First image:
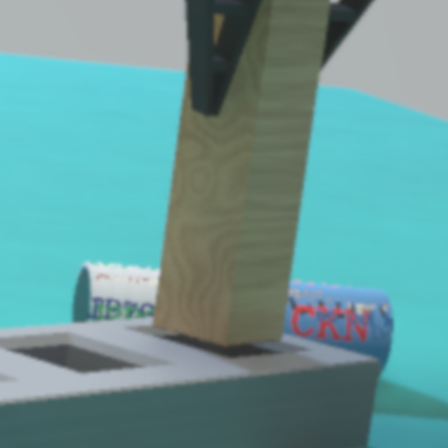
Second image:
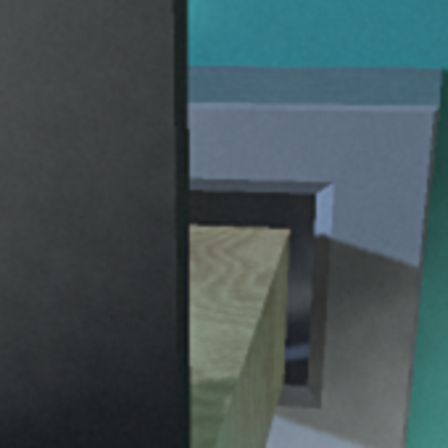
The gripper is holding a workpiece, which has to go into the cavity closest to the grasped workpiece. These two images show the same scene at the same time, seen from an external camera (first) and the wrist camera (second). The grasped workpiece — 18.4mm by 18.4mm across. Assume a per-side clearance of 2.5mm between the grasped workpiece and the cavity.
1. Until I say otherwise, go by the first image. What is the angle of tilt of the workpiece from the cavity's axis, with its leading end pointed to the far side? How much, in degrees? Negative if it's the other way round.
0
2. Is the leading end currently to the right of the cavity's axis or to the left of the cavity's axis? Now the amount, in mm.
0.3 mm left
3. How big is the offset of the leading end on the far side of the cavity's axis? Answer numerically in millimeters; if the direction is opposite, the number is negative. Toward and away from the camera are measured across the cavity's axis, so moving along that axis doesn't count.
-0.4
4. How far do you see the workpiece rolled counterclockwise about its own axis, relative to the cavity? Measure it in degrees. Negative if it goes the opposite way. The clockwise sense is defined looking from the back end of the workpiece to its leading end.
0
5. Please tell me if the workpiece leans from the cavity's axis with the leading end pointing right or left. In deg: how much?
0°
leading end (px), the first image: (216, 333)
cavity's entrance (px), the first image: (217, 338)
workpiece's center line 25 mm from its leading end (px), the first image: (233, 212)
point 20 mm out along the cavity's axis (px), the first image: (231, 241)
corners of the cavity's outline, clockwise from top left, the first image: (134, 328), (207, 322), (300, 348), (228, 355)
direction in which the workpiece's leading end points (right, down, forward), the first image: [-0.09, 0.98, 0.16]
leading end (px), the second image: (207, 302)
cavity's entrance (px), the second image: (208, 295)
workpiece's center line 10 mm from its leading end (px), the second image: (191, 337)
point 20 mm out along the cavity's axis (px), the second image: (176, 367)
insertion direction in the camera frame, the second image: [0.24, -0.53, 0.82]
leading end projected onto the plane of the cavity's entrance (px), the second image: (208, 299)
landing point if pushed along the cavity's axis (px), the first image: (216, 338)
